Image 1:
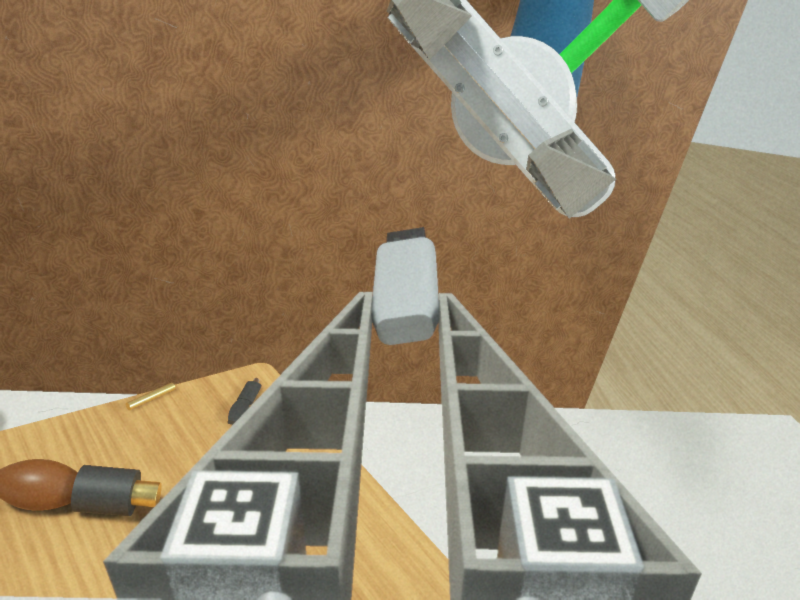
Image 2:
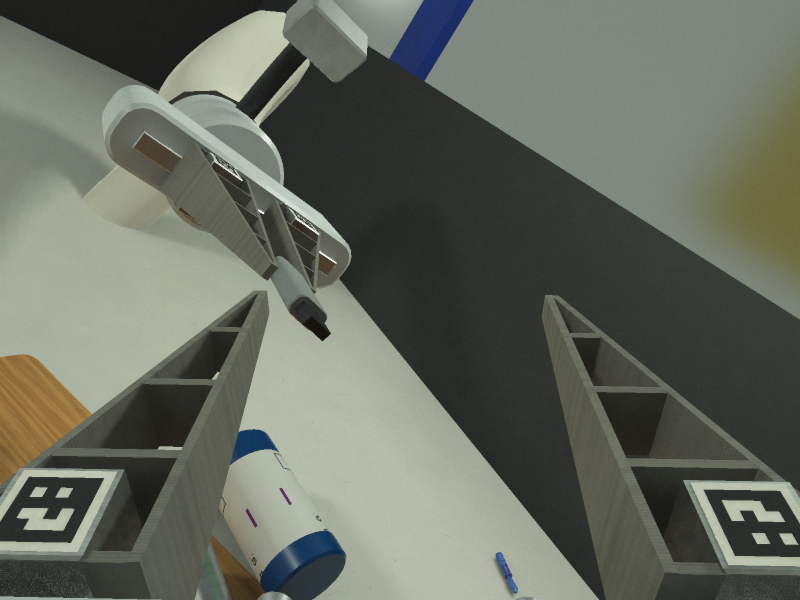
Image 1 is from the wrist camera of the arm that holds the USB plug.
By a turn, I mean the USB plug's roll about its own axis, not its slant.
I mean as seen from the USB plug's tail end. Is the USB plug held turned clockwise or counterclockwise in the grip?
Counterclockwise
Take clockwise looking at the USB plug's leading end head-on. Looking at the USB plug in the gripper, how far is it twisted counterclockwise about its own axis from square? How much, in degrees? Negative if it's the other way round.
-10.9
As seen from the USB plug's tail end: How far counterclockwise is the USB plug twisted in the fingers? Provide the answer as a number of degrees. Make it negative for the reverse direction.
+10.9
